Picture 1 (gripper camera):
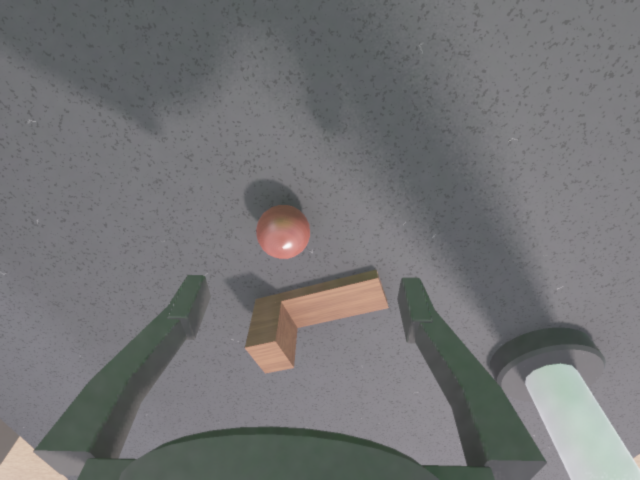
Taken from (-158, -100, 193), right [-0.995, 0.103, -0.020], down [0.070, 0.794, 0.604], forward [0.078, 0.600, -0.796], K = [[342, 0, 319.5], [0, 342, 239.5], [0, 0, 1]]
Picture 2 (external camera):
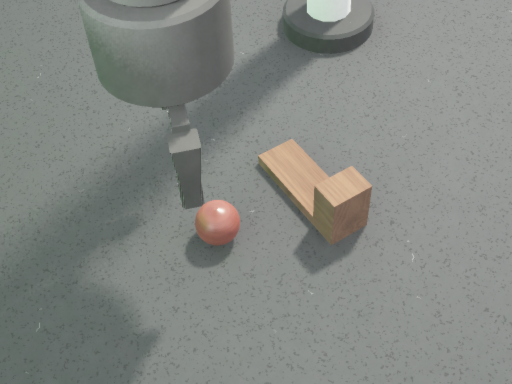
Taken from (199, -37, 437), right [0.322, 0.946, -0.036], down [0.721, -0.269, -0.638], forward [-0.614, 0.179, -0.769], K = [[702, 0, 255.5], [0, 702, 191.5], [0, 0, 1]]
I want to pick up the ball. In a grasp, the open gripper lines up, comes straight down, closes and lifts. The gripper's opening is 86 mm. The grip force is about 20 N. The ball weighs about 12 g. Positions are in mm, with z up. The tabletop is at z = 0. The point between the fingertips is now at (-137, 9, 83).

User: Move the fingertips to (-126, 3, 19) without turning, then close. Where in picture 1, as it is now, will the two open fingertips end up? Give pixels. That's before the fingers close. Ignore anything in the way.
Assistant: (218, 203) and (363, 205)

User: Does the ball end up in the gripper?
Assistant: No

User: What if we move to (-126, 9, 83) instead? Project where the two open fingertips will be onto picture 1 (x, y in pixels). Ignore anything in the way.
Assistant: (186, 287) and (375, 289)

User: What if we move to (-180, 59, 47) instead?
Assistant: (317, 298) and (457, 300)
